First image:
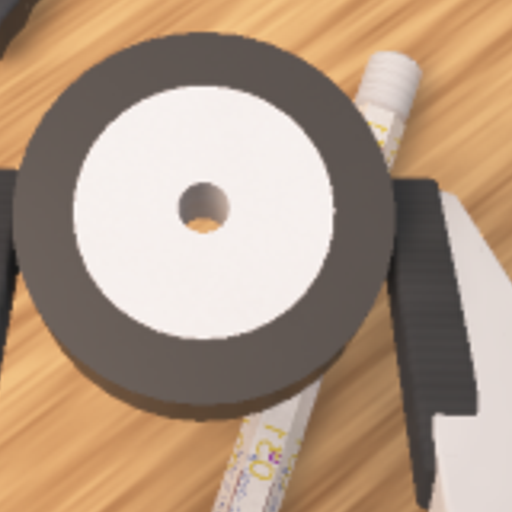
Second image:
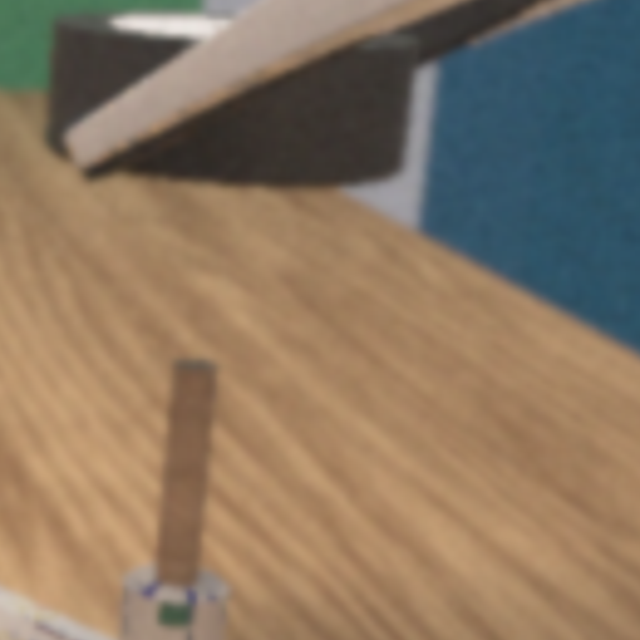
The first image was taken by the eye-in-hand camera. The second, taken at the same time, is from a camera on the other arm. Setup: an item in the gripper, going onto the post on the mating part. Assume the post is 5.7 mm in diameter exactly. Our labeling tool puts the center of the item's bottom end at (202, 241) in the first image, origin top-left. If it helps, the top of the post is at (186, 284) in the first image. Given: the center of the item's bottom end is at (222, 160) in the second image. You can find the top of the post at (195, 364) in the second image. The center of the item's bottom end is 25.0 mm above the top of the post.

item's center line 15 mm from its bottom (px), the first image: (203, 208)
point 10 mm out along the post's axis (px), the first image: (186, 267)
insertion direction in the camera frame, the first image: [0.00, 0.39, 0.92]
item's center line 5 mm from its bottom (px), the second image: (226, 118)
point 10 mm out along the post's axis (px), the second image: (202, 284)
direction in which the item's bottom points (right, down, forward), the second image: [-0.05, 0.96, 0.28]
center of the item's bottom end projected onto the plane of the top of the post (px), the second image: (204, 361)
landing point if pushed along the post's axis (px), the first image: (201, 285)
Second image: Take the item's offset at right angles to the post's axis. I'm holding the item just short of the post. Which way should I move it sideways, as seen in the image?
Left.
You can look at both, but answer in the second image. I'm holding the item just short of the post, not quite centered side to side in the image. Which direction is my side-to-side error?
Rightward.
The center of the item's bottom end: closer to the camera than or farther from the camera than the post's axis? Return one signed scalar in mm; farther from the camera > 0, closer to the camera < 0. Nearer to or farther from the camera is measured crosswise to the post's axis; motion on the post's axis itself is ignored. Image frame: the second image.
1.9
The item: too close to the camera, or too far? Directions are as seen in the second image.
Too far
